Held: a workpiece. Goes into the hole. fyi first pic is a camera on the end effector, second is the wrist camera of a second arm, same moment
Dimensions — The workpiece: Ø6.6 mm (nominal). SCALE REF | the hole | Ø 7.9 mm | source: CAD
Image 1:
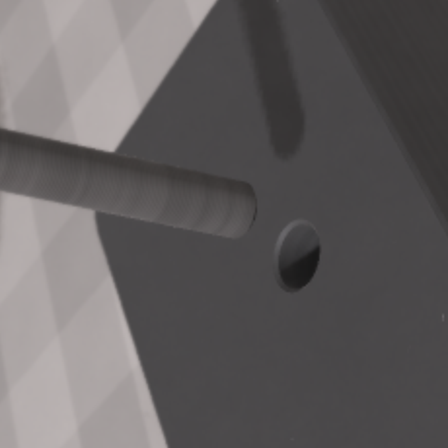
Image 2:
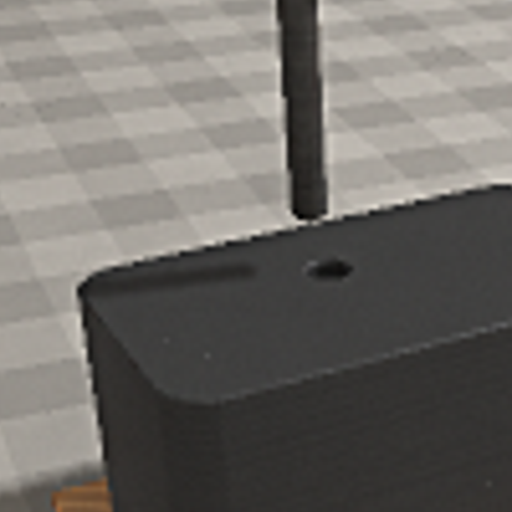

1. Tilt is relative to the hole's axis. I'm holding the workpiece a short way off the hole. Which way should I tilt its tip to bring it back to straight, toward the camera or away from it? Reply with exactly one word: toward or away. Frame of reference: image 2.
toward
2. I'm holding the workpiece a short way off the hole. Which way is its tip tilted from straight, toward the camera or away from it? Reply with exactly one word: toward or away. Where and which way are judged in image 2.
away
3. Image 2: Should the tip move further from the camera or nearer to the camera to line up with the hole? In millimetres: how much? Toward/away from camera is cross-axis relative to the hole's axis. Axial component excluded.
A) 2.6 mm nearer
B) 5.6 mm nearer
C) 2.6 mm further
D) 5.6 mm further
A
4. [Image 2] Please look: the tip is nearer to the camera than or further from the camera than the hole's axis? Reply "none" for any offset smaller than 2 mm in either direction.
Further
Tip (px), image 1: (244, 211)
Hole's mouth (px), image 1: (296, 255)
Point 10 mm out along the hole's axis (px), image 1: (227, 241)
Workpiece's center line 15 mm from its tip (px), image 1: (130, 187)
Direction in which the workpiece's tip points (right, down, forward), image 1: [0.89, 0.20, 0.42]
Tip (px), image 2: (309, 215)
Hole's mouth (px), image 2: (328, 269)
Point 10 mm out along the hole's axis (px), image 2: (326, 216)
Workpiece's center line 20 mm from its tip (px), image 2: (303, 104)
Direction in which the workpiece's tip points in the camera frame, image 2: [0.01, 0.77, 0.64]
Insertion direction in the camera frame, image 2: [0.00, 0.80, 0.61]
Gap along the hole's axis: 9.3 mm
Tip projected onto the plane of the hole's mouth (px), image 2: (311, 263)
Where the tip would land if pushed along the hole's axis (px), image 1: (308, 225)
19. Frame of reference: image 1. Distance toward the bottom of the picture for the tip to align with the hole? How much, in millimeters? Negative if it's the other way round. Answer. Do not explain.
3.8
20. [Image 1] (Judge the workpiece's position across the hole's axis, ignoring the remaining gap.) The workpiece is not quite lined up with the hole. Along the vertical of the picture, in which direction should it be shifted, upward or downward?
Downward
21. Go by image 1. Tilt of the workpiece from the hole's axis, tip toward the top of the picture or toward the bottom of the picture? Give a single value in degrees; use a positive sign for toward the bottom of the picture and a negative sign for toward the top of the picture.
-1
